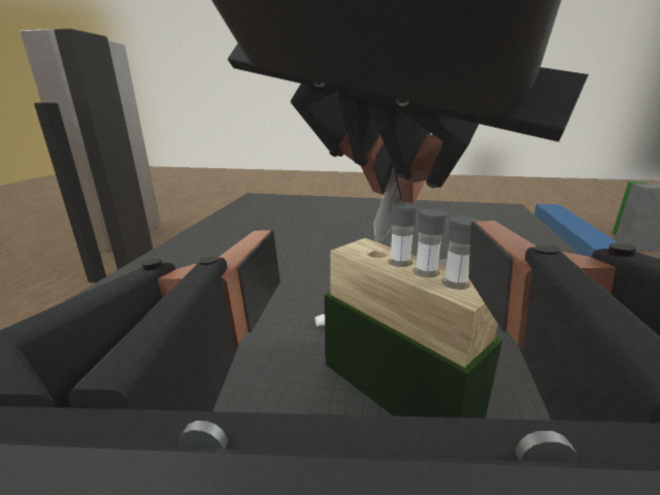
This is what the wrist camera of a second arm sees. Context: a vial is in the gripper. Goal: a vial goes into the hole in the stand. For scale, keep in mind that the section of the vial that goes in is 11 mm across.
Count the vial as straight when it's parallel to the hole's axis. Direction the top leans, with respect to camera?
Away from the camera.

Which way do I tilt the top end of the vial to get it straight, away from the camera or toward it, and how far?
Toward the camera, 11 degrees

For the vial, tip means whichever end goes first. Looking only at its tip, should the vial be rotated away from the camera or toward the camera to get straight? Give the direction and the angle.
Away from the camera, 11°

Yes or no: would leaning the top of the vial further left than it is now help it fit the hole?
yes

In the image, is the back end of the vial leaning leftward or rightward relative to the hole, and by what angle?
Rightward, 16°
